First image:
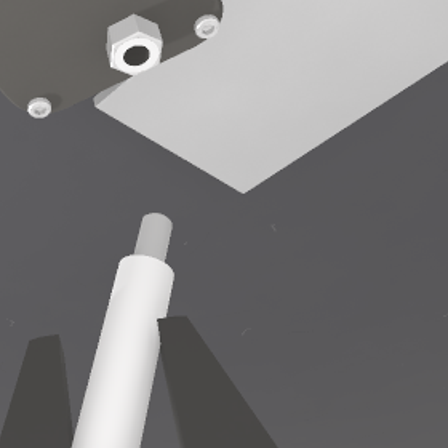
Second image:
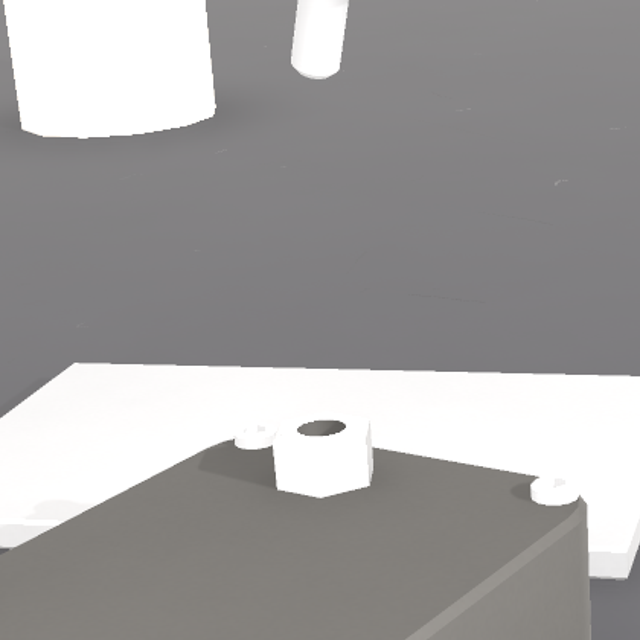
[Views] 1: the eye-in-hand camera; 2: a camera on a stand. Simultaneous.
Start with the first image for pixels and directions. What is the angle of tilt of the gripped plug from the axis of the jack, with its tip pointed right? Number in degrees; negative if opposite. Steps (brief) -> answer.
Tip at (158, 219)
30 mm back along its center line: (122, 374)
If it were straight, that would be at (195, 377)
The difference has a component of 71.0 px left
At about 6.46 px/mm, that's 71.0 / 6.46 = 11.0 mm
Its tail end leans asin(11.0 / 30) = 22° that way, so its tip points right
Answer: 22
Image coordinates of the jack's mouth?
(136, 55)
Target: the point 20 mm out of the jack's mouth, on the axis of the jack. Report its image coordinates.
(153, 119)
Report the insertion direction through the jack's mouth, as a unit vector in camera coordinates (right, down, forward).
[-0.11, -0.74, 0.67]
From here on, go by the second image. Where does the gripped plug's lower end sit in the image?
(314, 70)
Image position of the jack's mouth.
(321, 428)
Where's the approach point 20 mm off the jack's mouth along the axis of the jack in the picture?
(307, 270)
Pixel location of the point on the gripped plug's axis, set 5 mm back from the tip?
(319, 30)
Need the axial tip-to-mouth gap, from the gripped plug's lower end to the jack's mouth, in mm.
43.7 mm
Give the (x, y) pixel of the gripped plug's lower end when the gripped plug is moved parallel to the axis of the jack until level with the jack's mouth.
(344, 433)
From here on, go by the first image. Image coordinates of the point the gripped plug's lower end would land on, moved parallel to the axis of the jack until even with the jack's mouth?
(120, 61)
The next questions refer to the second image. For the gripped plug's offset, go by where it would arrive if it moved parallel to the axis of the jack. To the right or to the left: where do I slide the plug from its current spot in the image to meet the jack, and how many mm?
To the left, 2.7 mm
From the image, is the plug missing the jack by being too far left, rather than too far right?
No
